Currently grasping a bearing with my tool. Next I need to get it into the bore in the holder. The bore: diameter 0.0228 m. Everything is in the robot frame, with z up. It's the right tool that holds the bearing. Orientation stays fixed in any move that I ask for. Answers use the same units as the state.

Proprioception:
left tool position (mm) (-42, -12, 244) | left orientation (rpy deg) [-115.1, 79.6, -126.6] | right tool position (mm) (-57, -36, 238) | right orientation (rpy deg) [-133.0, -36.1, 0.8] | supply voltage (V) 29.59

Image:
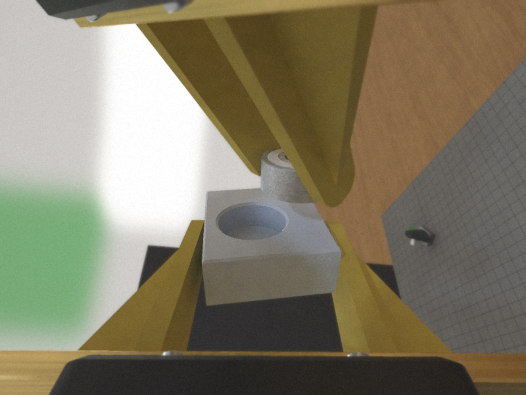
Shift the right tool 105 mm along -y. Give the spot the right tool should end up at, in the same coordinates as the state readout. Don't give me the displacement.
(-57, -141, 238)
